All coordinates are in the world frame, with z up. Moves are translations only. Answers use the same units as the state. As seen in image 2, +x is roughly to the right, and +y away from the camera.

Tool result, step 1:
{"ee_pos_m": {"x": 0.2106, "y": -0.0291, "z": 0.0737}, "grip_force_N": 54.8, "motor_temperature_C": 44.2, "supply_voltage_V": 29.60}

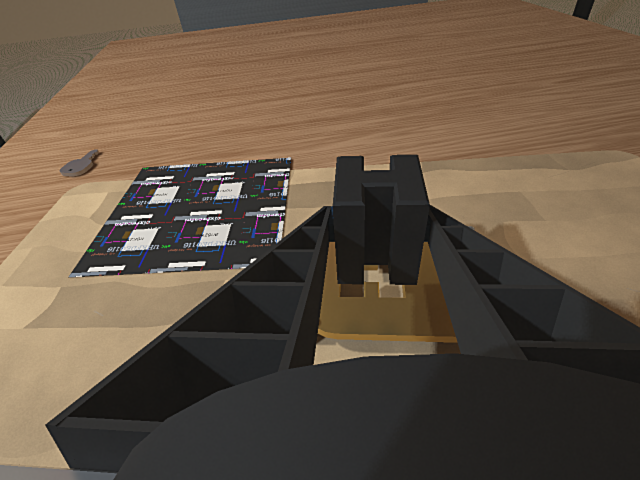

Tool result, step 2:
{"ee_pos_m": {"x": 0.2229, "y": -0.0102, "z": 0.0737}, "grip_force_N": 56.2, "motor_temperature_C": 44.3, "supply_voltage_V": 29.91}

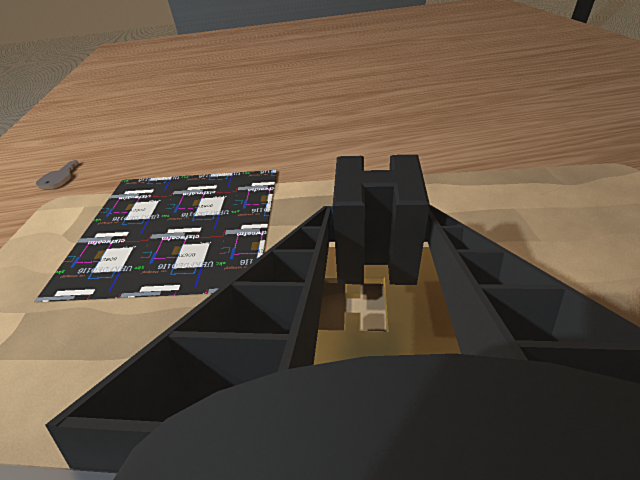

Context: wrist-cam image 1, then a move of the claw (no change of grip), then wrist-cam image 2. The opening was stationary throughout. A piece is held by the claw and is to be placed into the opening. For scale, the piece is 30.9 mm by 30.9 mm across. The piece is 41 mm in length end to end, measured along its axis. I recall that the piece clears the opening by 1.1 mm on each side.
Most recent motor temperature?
44.3 C

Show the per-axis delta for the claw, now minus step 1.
{"x": 0.0123, "y": 0.0189, "z": 0.0000}

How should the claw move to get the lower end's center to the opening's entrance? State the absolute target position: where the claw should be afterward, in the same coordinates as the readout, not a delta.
{"x": 0.2134, "y": -0.0033, "z": 0.0359}

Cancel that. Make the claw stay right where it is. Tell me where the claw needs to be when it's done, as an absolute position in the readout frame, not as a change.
{"x": 0.2229, "y": -0.0102, "z": 0.0737}
